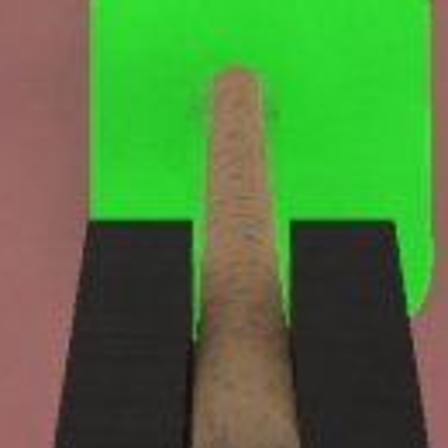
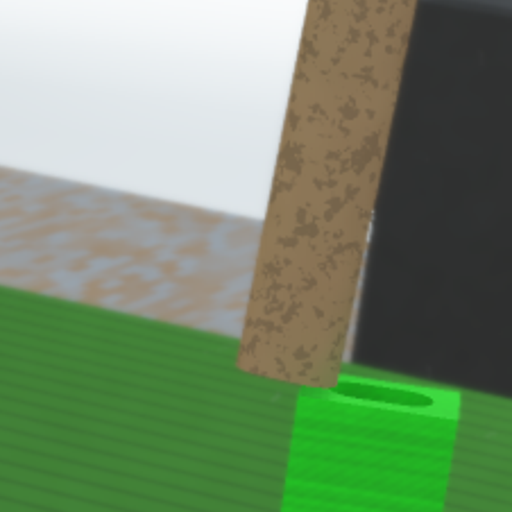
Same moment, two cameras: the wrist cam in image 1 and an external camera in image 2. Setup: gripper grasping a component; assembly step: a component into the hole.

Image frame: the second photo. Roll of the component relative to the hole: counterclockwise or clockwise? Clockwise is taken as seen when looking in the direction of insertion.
clockwise
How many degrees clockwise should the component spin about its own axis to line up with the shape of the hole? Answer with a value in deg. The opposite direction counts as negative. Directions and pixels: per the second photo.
-4
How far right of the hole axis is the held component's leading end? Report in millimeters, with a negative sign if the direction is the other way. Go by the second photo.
-7
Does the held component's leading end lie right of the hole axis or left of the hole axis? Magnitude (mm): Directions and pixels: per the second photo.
left, 7 mm
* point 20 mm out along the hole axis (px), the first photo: (229, 231)
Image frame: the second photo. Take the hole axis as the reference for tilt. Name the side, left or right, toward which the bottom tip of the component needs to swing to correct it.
right
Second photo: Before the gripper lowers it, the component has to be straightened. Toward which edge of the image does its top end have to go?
Left
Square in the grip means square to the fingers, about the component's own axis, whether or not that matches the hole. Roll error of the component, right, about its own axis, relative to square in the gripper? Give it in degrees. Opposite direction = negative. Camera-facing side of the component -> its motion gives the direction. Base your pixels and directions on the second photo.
-4
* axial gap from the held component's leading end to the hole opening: 0 mm
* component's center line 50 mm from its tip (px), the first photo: (237, 258)
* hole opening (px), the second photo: (380, 394)
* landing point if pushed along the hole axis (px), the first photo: (234, 105)
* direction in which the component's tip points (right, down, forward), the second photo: [-0.17, 0.93, 0.33]
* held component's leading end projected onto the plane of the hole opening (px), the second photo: (285, 379)
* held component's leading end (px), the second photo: (286, 374)
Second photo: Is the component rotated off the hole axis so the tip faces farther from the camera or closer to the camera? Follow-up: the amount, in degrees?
closer, 1°
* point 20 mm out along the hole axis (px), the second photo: (424, 121)
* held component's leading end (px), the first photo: (234, 106)
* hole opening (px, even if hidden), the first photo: (232, 185)
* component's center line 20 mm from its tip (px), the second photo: (340, 104)
